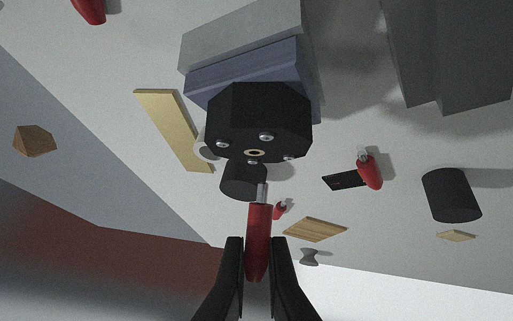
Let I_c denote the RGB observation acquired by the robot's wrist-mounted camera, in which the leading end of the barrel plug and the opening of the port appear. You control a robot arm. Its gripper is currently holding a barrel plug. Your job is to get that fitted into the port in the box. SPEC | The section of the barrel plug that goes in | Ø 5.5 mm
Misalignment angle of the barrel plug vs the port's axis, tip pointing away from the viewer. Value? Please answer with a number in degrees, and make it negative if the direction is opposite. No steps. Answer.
-13

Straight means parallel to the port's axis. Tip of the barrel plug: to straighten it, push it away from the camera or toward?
Away

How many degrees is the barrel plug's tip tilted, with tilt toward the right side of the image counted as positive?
4°

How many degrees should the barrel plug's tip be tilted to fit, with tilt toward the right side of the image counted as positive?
-4°

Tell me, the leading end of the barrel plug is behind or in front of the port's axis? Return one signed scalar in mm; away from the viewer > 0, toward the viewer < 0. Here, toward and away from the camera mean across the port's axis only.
2
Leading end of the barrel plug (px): (263, 182)
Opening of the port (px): (254, 152)
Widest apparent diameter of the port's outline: 12 px
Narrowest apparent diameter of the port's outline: 4 px
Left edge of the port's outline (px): (248, 152)
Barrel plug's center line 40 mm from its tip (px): (255, 263)
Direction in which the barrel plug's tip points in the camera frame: [0.10, -0.99, 0.07]
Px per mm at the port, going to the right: 1.9
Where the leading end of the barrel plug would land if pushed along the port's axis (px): (264, 154)
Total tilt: 13°
